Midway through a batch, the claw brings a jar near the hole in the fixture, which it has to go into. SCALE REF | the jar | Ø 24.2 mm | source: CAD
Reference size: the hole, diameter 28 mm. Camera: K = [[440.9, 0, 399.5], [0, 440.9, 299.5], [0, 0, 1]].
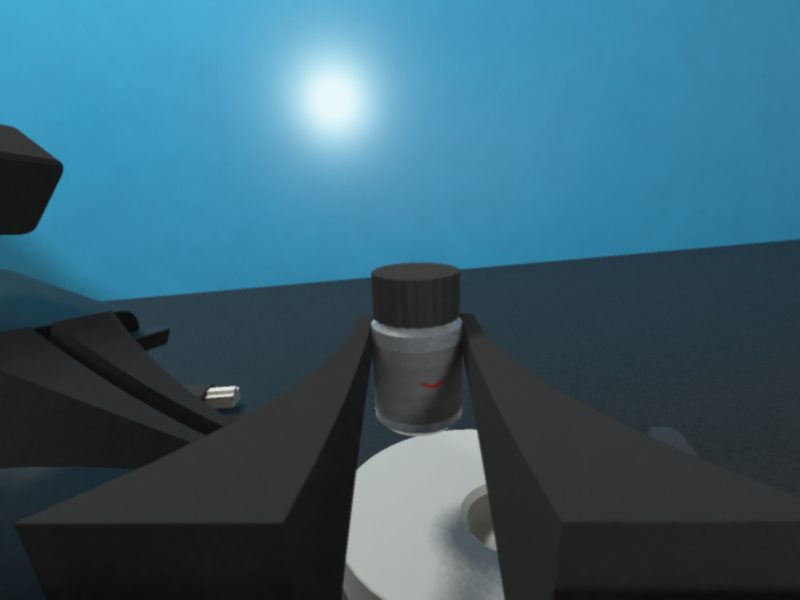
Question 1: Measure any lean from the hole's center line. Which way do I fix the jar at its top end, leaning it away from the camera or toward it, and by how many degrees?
Away from the camera, 3°

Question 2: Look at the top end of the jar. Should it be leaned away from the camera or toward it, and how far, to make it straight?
Away from the camera, 3 degrees

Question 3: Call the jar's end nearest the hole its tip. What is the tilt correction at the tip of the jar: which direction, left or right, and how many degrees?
Right, 2°

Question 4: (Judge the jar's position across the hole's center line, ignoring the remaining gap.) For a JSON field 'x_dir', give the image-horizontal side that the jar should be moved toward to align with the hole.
right

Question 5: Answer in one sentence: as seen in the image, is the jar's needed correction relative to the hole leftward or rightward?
Its needed correction is rightward.
